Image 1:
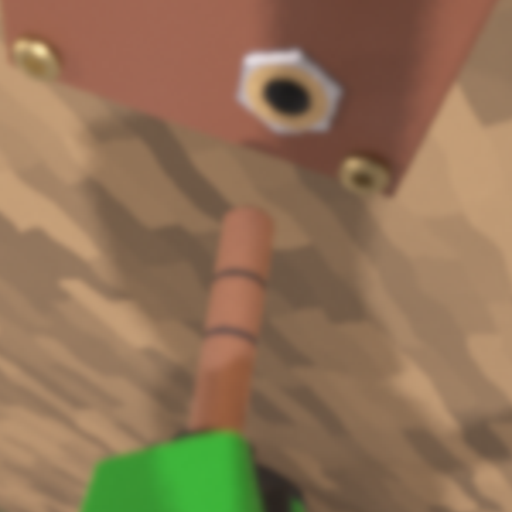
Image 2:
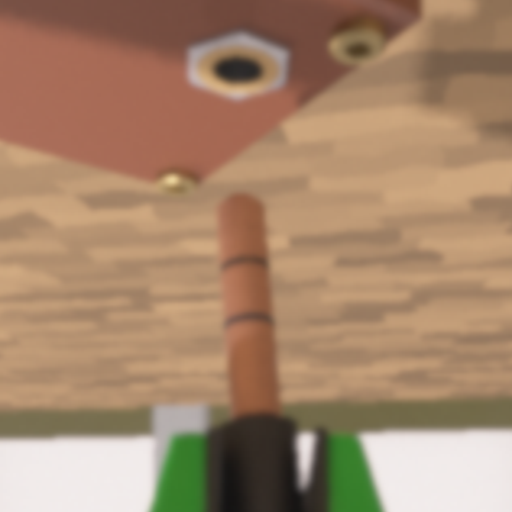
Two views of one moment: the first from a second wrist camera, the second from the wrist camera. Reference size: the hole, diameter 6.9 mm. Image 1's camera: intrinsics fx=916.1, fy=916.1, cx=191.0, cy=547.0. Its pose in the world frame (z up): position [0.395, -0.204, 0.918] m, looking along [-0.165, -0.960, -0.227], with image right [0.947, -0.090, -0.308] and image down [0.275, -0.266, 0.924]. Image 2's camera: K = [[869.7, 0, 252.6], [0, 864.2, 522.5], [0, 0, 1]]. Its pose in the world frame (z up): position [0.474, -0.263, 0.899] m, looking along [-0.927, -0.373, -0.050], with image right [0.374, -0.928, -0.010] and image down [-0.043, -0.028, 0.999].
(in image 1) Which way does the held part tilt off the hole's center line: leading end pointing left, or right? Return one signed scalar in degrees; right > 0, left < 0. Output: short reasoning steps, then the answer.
Leading end at (250, 216)
20 mm back along its center line: (226, 366)
If it were straight, that would be at (201, 359)
The difference has a component of 26.1 px right
At about 8.49 px/mm, that's 26.1 / 8.49 = 3.1 mm
Its back end leans asin(3.1 / 20) = 9° that way, so its leading end points left
Answer: -9

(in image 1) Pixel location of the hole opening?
(286, 97)

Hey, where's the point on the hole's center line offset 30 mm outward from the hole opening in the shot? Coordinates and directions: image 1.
(215, 300)

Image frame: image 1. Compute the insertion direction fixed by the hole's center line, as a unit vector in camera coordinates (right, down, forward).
[0.31, -0.92, 0.23]

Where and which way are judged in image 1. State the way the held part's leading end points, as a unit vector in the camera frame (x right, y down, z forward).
[0.16, -0.96, 0.22]

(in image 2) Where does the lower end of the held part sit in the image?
(239, 202)

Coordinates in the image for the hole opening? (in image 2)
(238, 70)

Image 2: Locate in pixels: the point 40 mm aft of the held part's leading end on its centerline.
(263, 506)

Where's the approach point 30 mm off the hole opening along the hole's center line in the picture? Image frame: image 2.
(235, 297)

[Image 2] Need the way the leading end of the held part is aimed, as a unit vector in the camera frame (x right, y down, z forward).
[-0.07, -0.98, 0.18]

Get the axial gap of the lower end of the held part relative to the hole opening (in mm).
17.8 mm

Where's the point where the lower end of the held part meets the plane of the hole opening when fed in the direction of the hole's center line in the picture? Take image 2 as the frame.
(241, 68)

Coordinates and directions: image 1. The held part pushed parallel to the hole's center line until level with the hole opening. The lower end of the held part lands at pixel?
(291, 99)

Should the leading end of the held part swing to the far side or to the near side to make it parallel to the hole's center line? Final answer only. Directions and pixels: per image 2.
near side

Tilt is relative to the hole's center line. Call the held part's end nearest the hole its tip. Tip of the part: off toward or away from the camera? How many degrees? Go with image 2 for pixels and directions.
Away, 8°

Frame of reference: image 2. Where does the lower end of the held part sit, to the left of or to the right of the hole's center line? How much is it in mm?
right, 0.4 mm
